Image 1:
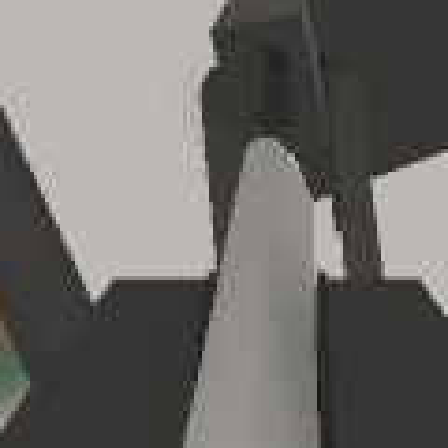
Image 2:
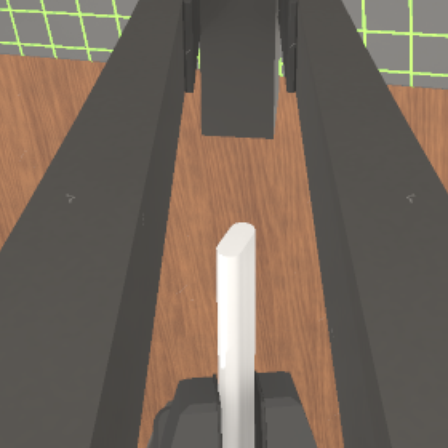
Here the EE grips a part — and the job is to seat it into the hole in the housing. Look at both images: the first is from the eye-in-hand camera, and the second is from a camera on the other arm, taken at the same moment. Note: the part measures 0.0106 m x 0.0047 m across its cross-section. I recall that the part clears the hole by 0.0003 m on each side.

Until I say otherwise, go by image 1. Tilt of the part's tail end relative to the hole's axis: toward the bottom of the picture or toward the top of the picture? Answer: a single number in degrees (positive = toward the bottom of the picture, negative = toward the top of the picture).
0

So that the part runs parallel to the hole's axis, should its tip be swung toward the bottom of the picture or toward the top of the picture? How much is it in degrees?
0°

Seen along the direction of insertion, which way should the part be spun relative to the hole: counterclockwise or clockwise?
It should be spun clockwise.

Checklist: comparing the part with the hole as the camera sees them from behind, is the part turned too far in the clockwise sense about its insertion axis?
No

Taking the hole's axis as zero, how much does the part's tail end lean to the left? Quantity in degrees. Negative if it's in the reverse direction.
0

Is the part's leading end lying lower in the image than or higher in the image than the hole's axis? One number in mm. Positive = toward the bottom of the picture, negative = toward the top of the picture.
5.0

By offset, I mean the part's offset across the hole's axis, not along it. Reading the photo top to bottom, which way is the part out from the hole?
Toward the bottom

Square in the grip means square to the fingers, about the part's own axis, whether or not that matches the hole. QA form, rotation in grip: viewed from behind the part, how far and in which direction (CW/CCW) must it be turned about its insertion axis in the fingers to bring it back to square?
29° CW

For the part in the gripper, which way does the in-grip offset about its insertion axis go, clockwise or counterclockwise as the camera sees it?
counterclockwise
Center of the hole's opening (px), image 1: (270, 90)
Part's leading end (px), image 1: (279, 180)
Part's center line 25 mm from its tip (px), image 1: (271, 272)
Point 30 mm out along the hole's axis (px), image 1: (261, 155)
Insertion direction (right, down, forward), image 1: [0.00, -0.39, 0.92]
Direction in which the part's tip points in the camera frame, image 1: [0.01, -0.40, 0.92]
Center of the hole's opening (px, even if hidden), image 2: (242, 112)
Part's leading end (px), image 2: (236, 239)
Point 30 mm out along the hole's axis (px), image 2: (241, 253)
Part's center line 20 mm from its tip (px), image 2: (236, 329)
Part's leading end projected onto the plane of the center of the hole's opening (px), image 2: (236, 126)
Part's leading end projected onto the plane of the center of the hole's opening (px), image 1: (282, 127)

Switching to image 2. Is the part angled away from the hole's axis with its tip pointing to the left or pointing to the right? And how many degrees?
0°
